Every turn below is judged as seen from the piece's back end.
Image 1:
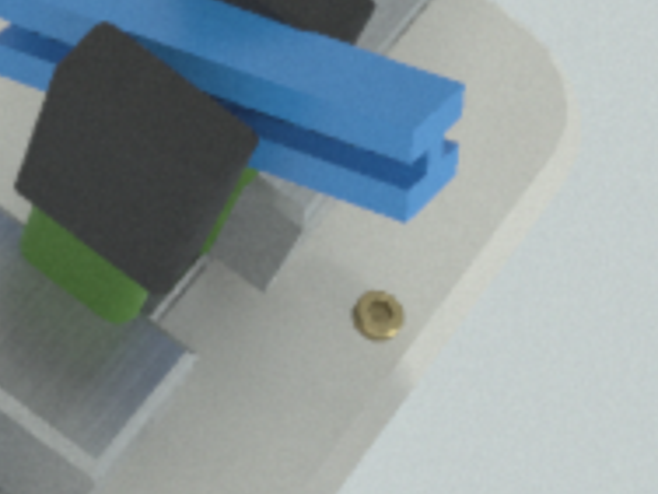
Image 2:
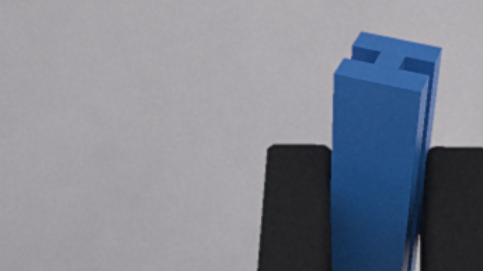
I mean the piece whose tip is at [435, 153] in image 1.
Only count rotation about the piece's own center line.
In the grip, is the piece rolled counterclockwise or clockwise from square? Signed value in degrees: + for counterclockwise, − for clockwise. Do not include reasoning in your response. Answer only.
16.1
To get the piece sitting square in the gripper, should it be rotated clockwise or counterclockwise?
clockwise
